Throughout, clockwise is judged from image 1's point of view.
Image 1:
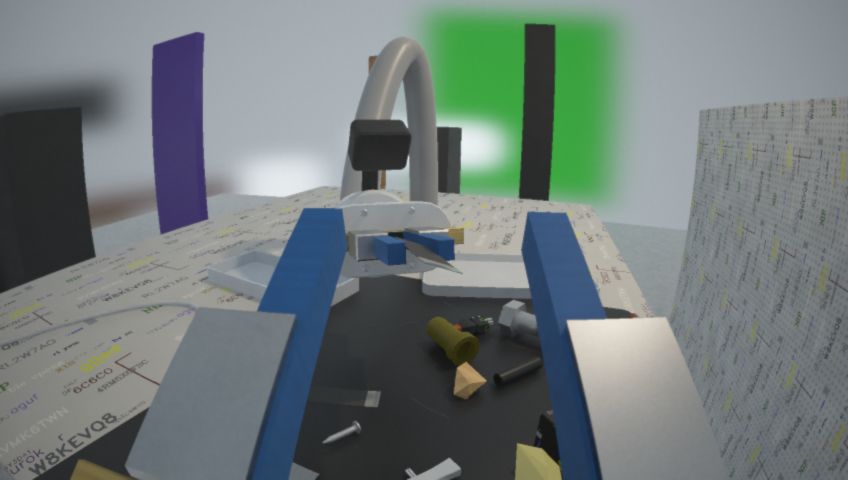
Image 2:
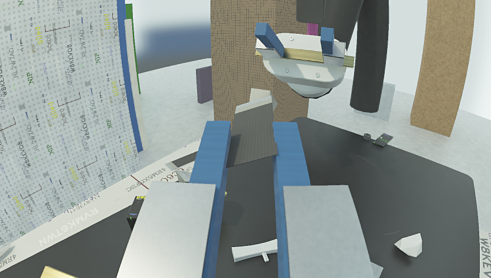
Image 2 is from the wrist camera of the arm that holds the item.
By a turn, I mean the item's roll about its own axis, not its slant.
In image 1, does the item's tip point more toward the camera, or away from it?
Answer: Toward
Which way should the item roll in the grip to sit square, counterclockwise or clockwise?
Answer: Counterclockwise
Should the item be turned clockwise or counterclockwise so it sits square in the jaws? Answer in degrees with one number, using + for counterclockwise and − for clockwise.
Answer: +20
